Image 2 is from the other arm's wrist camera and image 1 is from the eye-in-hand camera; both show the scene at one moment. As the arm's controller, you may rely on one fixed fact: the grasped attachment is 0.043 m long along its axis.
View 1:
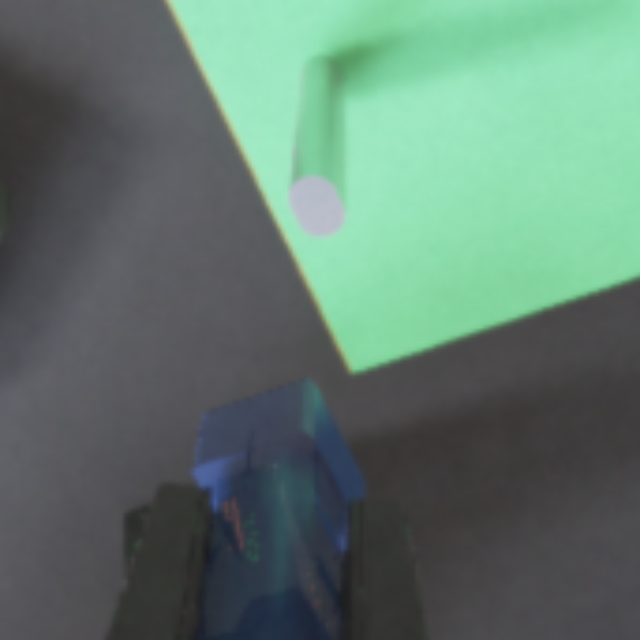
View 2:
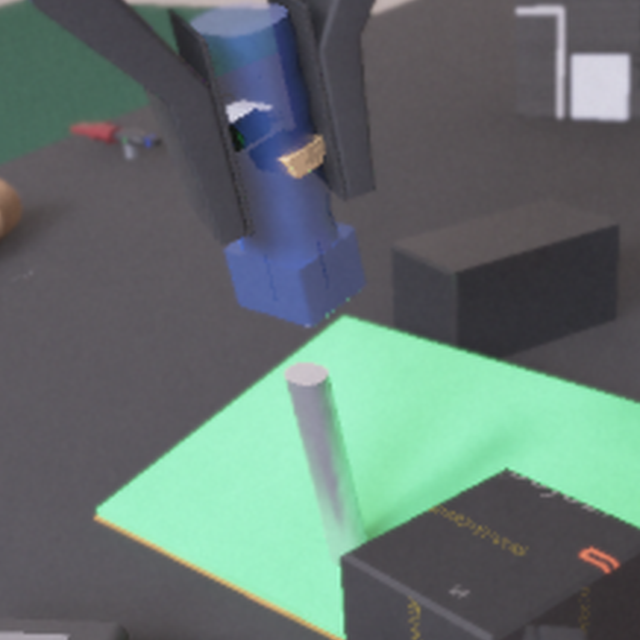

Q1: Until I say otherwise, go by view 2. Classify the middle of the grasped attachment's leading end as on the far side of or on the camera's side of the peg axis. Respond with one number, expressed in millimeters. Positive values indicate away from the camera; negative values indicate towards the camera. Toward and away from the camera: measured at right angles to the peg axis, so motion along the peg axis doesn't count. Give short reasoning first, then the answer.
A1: View 2: leading end at [302, 295], peg at [306, 373]
View 1: leading end at [284, 448], peg at [316, 207]
Let g be the gap along the axis, d the offset away from view 2's camera, and s the offset to the right in view 2
s ≈ 2.3 mm
In view 2 it looks 11.4 mm out along the axis: 0.84 g + 0.55 d = 11.4
In view 1 it looks 26.2 mm out along the axis: 0.44 g - 0.87 d + 0.23 s = 26.2
Solving: g = 24.7 mm, d = -17.0 mm
Final answer: -17.0
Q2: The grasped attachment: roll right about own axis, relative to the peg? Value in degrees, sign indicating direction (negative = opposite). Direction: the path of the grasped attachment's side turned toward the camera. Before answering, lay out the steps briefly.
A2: Across its leading end, its midline runs from [273, 317] to [331, 274]
Matched to the peg, that would run from [273, 317] to [330, 274]
So it's rolled about 0°
Final answer: 0
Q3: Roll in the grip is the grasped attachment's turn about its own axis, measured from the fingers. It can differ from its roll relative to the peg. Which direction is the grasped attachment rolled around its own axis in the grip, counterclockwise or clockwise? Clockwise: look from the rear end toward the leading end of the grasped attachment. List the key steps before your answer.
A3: Across its leading end, its midline runs from [273, 317] to [331, 274]
Square in the fingers, that would run from [262, 310] to [342, 280]
So it's rolled about 27° counterclockwise
Final answer: Counterclockwise
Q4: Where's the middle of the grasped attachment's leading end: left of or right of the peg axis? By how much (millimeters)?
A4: 2.3 mm right
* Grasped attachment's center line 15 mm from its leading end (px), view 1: [277, 540]
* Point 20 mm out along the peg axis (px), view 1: [312, 291]
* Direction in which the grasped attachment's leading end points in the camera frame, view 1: [0.04, -0.51, 0.86]
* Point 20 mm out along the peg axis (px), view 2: [281, 272]
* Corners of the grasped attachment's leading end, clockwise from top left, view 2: [236, 305], [294, 264], [369, 284], [311, 329]
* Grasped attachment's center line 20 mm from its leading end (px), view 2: [274, 175]
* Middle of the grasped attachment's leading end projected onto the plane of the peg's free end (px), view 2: [333, 426]
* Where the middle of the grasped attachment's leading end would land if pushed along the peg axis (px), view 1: [293, 328]
